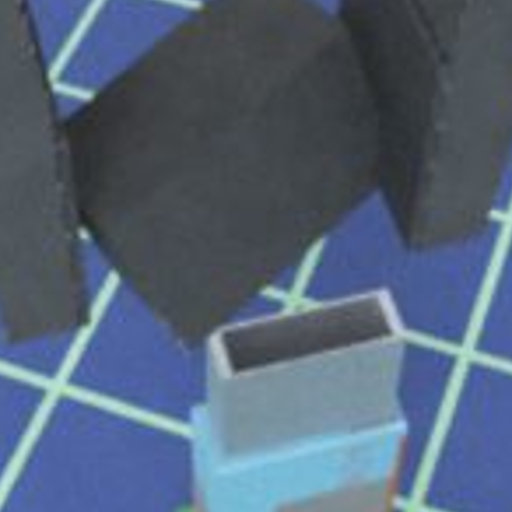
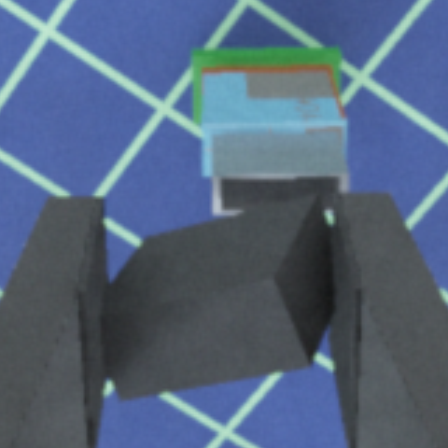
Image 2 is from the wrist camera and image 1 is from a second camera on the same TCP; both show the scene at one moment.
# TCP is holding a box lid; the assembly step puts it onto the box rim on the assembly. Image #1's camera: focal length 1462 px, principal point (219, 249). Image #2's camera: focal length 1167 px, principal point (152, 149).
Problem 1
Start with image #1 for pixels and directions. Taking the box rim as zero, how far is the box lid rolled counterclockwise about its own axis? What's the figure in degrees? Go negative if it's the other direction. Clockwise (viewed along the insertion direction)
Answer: 22
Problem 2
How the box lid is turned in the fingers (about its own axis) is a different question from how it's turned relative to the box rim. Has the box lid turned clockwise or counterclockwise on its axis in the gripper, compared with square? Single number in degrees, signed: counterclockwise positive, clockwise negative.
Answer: 22
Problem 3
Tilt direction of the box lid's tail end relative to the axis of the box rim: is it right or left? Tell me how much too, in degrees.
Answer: 16° left
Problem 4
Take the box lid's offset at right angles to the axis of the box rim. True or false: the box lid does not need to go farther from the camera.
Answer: False
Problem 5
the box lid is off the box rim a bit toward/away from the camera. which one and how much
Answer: toward, 1 mm
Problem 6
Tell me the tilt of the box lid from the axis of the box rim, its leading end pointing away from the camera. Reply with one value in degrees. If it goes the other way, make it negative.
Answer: 8
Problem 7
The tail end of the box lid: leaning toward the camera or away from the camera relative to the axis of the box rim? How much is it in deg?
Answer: 8° toward
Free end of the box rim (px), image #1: (306, 333)
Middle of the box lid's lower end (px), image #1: (257, 227)
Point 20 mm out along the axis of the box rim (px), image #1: (316, 216)
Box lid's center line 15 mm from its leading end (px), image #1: (211, 139)
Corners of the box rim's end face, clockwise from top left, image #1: (206, 331), (386, 289), (406, 336), (222, 380)
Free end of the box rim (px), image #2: (280, 194)
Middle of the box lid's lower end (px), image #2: (245, 253)
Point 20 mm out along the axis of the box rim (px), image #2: (288, 257)
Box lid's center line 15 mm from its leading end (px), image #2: (211, 310)
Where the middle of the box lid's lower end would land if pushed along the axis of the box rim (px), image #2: (241, 191)
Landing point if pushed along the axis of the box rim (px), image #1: (253, 341)
